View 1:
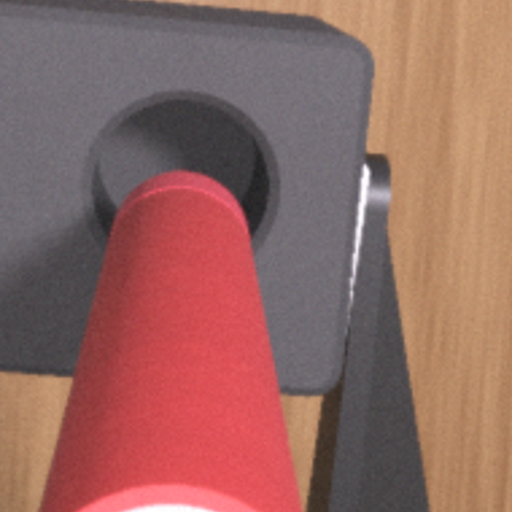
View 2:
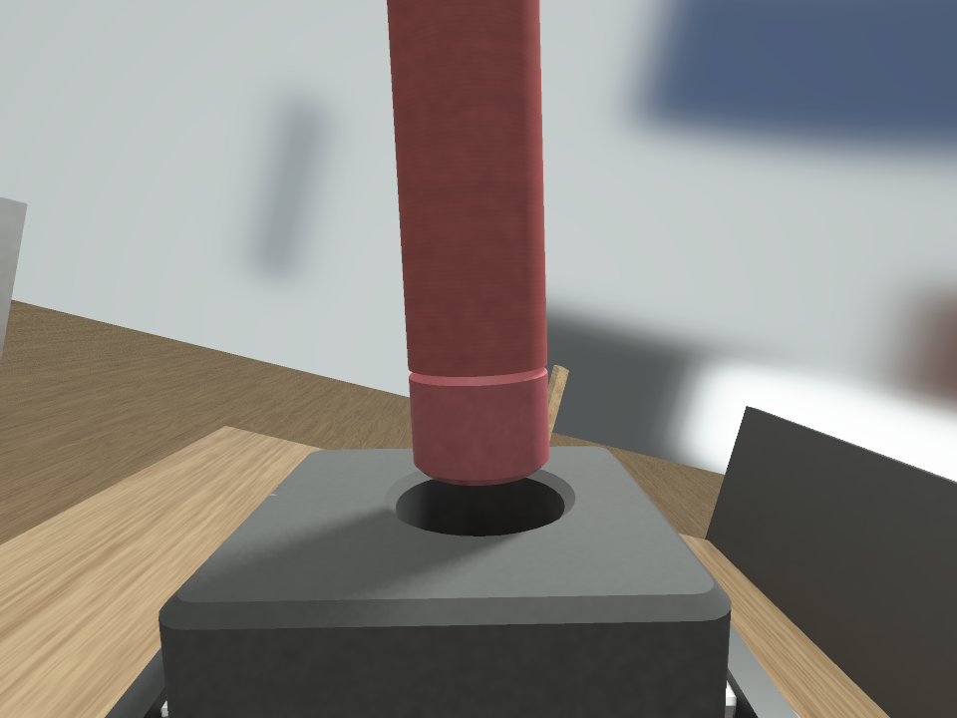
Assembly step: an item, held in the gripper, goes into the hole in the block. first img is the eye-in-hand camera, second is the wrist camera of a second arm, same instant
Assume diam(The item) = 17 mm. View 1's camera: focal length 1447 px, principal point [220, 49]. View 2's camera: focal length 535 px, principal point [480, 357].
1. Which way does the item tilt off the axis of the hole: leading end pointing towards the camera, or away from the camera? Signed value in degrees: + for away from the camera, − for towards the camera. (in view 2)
0
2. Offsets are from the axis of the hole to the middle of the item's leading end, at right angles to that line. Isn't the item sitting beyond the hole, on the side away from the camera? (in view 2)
No
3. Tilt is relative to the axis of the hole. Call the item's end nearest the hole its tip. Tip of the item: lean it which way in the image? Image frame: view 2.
Left
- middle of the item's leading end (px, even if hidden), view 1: [179, 237]
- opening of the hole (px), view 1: [181, 189]
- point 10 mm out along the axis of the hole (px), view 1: [182, 204]
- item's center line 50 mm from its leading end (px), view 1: [176, 354]
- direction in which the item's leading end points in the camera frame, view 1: [-0.02, -0.08, 1.00]
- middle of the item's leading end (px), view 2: [481, 463]
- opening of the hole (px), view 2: [480, 492]
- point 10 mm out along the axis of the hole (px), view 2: [479, 421]
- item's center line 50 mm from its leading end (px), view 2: [464, 37]
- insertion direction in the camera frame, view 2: [0.01, 0.99, 0.14]
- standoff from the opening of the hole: 5.8 mm
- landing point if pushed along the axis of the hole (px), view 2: [482, 507]
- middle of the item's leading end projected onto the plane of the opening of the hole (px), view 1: [178, 227]
